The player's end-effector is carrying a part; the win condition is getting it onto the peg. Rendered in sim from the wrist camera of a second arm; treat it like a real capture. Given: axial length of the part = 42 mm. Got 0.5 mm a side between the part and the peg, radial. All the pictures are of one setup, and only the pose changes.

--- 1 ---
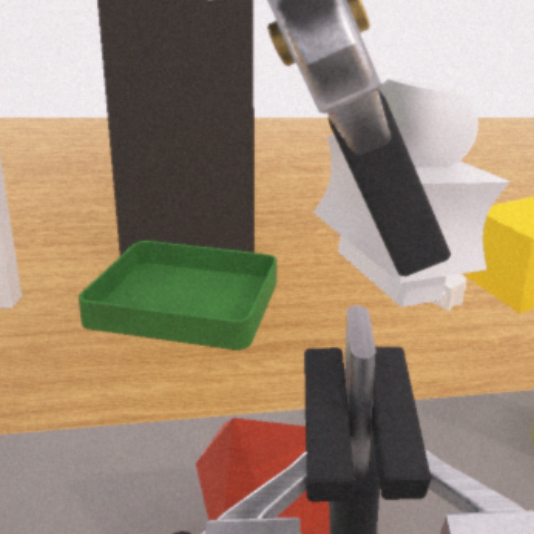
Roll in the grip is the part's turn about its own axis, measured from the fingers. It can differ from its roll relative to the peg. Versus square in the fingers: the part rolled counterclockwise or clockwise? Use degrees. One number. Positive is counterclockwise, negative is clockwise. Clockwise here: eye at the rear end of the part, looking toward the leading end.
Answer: 29.0

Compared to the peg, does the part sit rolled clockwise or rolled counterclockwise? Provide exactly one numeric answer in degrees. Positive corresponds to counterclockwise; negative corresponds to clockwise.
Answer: 29.2

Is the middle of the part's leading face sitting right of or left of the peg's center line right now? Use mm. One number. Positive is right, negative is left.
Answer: 5

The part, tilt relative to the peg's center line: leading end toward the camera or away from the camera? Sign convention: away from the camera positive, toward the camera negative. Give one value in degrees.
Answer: -4.3
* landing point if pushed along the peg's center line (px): [382, 324]
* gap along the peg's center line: 13 mm

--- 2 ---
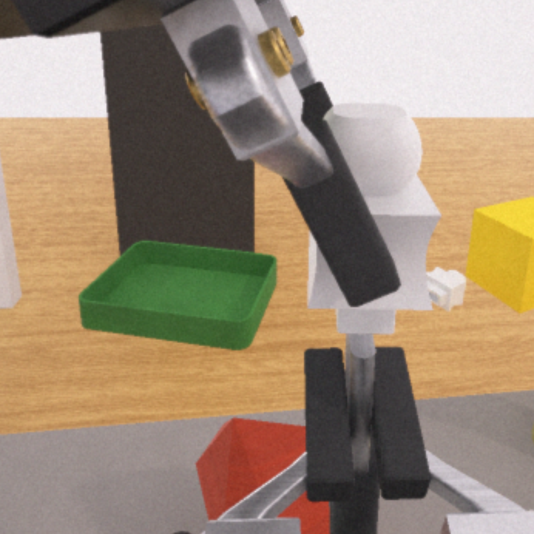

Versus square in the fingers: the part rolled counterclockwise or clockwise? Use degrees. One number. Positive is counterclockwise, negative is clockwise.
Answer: 0.0

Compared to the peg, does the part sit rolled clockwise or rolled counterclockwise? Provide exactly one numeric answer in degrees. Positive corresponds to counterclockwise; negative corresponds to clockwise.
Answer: 0.0

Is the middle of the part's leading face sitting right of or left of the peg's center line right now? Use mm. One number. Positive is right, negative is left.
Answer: 0

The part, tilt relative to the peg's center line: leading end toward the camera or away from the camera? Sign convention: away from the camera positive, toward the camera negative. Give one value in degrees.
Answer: -0.1
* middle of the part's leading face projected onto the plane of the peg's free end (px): [358, 330]
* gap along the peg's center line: 8 mm

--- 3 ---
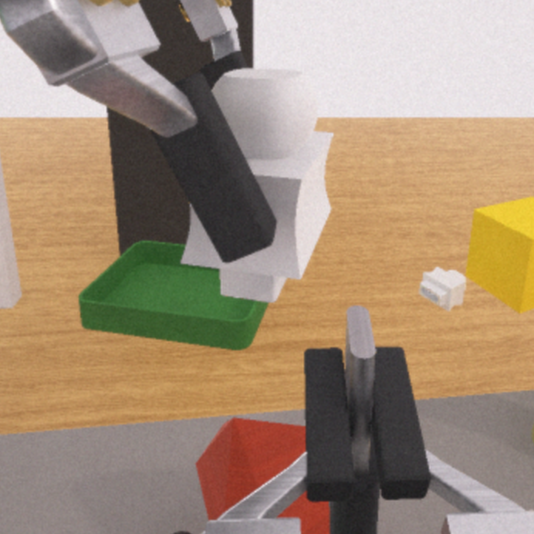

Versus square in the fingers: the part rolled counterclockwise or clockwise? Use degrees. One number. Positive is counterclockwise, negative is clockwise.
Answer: -11.7

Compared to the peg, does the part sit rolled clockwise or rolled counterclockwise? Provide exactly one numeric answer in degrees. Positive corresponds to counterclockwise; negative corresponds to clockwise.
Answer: -11.7

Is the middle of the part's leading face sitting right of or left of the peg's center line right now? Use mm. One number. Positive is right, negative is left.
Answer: -21

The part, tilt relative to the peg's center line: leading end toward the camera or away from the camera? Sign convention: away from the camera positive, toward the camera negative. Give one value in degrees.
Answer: -0.3
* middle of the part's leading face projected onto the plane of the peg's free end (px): [266, 327]
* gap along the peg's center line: 15 mm

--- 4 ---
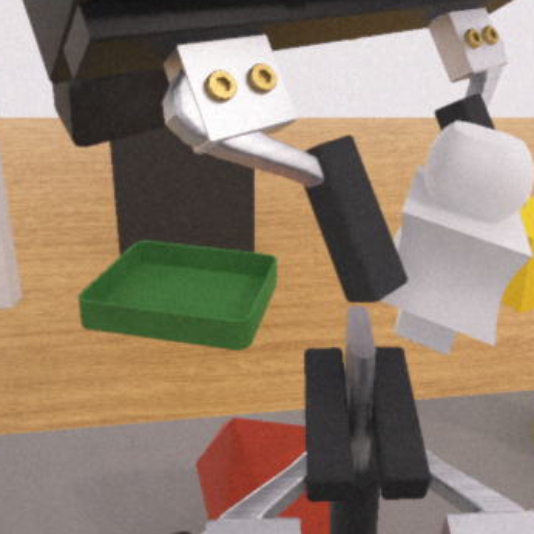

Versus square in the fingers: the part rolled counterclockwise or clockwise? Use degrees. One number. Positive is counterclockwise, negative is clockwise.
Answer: 30.5

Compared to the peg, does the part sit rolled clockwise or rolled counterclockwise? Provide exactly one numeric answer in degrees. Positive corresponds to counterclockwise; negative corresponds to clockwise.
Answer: -17.2

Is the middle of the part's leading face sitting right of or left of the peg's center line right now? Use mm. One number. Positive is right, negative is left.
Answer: 14
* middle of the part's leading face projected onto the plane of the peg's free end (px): [423, 330]
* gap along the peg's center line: 5 mm

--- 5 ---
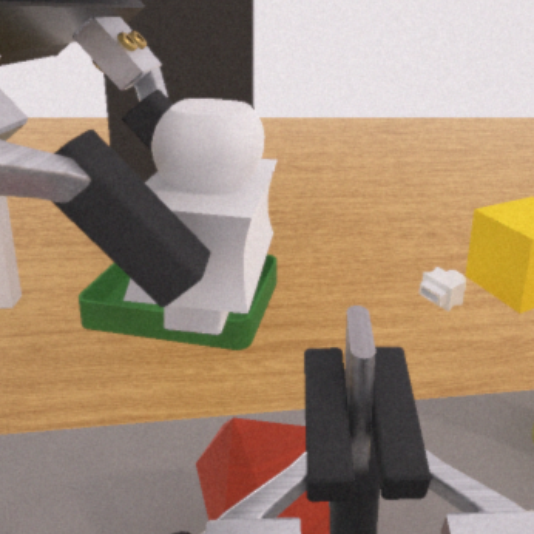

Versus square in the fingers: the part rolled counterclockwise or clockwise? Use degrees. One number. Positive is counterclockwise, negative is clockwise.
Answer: -5.8

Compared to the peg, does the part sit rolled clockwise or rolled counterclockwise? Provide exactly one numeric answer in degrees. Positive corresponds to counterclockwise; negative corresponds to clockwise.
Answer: -3.5

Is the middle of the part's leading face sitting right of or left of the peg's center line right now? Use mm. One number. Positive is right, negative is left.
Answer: -33

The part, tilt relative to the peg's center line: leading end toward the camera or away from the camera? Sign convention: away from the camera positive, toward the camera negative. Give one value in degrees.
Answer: 0.4
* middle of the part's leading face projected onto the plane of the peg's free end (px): [210, 331]
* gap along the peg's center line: 9 mm

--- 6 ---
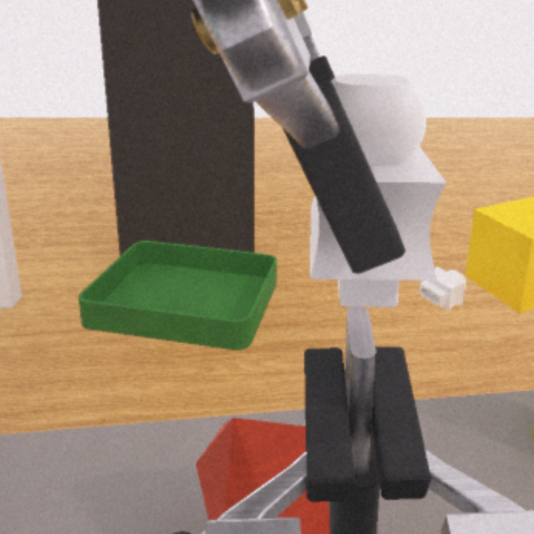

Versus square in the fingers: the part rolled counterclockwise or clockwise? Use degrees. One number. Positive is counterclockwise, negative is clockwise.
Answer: 0.0

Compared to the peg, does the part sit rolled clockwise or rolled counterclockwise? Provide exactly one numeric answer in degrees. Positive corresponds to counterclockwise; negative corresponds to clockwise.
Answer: 0.0

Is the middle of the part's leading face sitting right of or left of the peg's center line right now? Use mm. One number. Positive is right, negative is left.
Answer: 0

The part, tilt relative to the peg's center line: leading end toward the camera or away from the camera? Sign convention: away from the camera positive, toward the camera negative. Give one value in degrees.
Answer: 0.0
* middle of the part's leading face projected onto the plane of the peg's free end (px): [360, 329]
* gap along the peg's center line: 14 mm

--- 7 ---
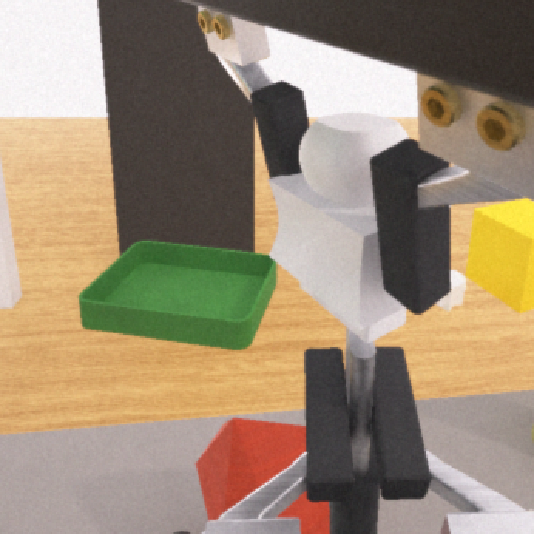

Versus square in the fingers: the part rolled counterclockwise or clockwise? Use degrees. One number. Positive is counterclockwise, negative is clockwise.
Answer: 0.6

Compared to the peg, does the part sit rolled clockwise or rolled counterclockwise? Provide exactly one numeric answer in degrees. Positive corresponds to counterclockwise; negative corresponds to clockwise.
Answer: 36.0

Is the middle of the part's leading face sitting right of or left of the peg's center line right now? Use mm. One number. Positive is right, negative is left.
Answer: -3

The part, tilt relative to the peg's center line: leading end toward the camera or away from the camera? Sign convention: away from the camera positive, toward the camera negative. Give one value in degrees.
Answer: 0.9
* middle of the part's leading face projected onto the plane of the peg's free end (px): [348, 326]
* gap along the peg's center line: 6 mm

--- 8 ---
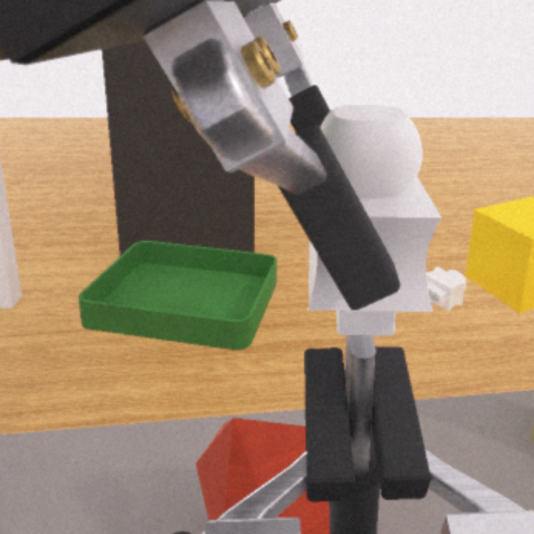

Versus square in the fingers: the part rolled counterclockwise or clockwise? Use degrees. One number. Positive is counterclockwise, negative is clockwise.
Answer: 0.0

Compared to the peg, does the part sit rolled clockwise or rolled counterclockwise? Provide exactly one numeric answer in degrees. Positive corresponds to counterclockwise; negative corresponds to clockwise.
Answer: 0.0

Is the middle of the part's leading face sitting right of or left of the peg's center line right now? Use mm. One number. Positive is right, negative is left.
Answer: 0

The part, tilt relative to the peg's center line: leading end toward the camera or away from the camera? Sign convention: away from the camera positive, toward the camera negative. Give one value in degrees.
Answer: 0.0
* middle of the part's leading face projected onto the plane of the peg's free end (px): [359, 329]
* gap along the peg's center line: 8 mm
